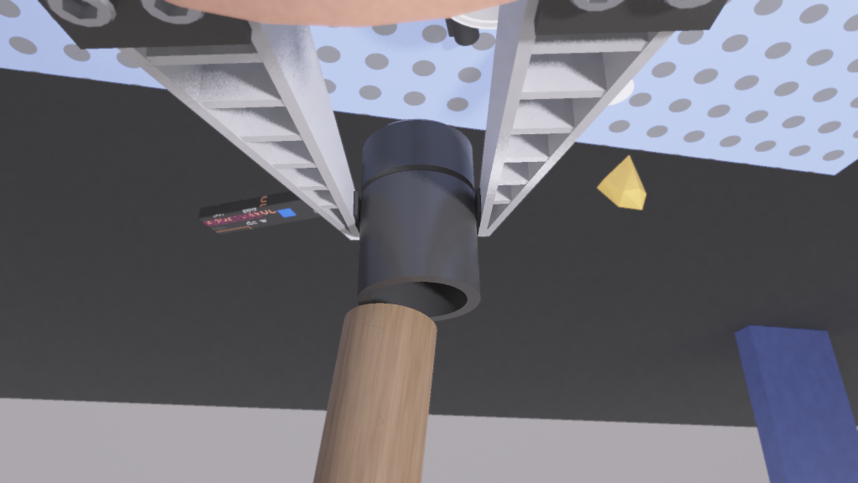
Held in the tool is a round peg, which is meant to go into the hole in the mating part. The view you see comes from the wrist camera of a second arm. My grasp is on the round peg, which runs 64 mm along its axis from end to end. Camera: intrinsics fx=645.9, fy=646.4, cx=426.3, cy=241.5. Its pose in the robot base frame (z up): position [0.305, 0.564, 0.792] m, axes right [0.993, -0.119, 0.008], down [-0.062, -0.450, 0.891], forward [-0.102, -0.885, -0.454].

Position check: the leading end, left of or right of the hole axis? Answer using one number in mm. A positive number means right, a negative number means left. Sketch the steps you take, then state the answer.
Leading end at (390, 326), hole at (419, 300)
Gap along the axis ≈ 3.1 mm
Pushed straight in, it lands at (390, 311)
Its miss has a component of 28.2 px left
Scale that way ≈ 4.97 px/mm
Offset = 28.2 / 4.97 = 5.7 mm
Answer: -5.7

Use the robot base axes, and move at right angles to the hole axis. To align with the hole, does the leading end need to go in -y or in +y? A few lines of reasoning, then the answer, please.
Move right ≈ 5.7 mm, along [0.99, -0.15, -0.01]
Move away from the camera ≈ -5.9 mm, along [-0.15, -0.99, 0.00]
y: 5.7 × -0.15 + -5.9 × -0.99 = 5.0 mm
Answer: +y

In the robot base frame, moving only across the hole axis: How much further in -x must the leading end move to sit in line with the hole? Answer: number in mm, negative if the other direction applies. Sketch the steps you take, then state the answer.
Move right ≈ 5.7 mm, along [0.99, -0.15, -0.01]
Move away from the camera ≈ -5.9 mm, along [-0.15, -0.99, 0.00]
x: 5.7 × 0.99 + -5.9 × -0.15 = 6.5 mm
Answer: -6.5

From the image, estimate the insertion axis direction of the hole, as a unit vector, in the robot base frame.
[-0.01, 0.00, -1.00]

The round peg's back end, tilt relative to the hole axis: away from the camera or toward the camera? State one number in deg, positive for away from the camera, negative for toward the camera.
-7

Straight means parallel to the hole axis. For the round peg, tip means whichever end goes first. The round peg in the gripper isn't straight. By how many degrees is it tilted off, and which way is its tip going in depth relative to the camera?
7°, tip away from the camera

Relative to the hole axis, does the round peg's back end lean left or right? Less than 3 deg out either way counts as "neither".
Left

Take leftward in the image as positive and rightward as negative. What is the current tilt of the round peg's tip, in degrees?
-7°

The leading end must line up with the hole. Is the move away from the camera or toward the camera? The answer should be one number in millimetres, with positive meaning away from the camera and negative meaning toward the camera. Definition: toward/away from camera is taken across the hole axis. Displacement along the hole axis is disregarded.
-5.9

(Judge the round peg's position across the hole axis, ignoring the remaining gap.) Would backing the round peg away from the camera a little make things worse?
Yes

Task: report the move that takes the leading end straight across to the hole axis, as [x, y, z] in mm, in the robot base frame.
[6.5, 5.0, 0.0]

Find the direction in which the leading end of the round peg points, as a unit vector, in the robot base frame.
[0.09, -0.14, -0.99]

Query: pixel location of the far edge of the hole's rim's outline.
(418, 317)

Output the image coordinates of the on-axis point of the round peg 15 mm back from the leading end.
(380, 396)

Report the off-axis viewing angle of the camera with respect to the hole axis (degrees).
68

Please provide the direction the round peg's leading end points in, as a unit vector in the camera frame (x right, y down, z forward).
[0.10, -0.82, 0.56]

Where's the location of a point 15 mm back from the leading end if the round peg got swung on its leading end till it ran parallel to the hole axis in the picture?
(389, 400)
